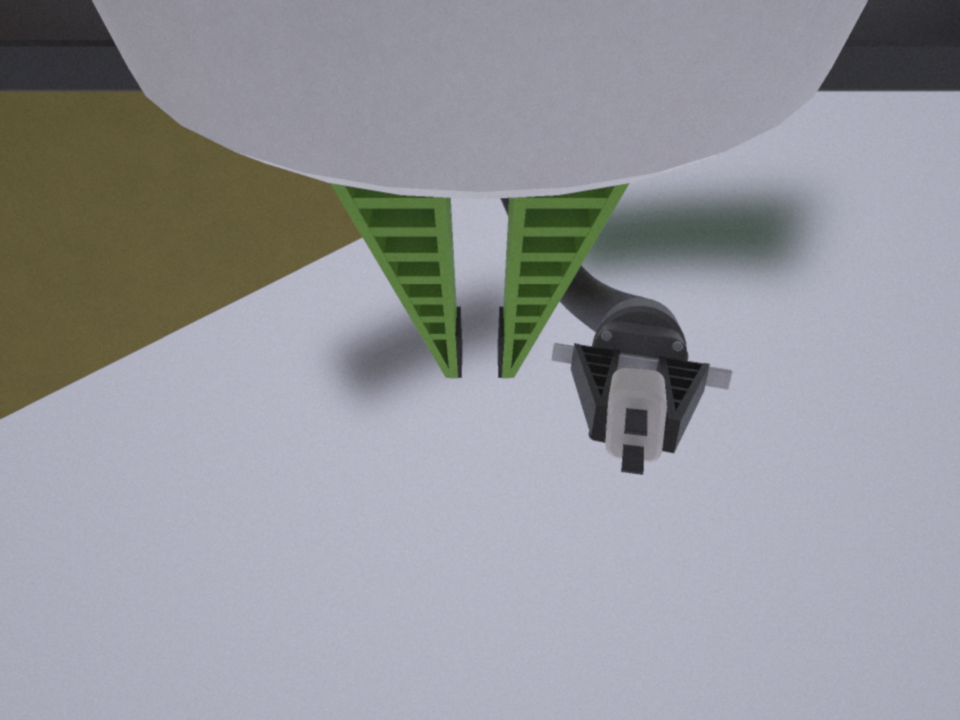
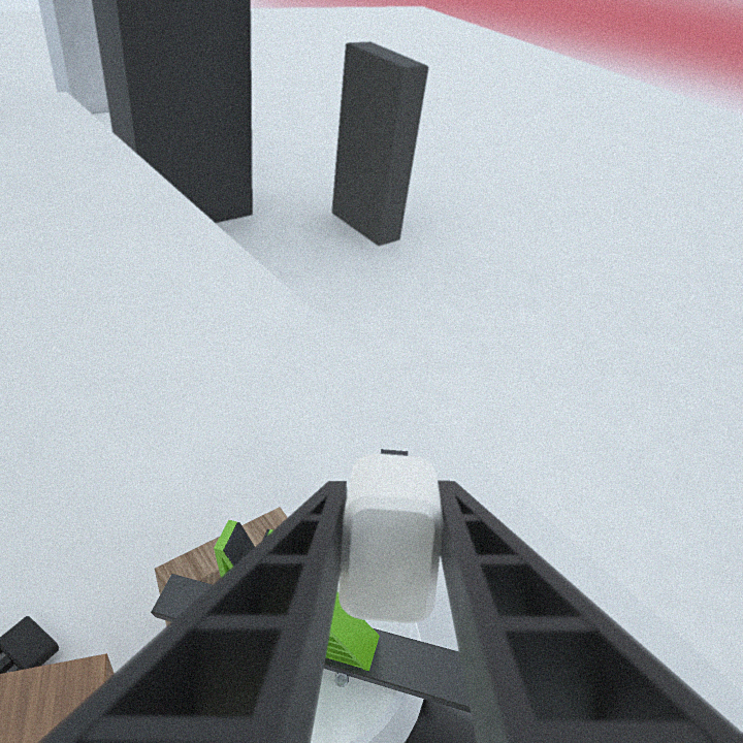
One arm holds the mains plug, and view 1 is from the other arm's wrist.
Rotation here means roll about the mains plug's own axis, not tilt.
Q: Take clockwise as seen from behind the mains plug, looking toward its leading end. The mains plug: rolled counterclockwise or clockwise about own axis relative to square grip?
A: clockwise
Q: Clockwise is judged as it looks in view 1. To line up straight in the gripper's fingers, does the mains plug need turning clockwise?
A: yes
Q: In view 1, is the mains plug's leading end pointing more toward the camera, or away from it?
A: toward
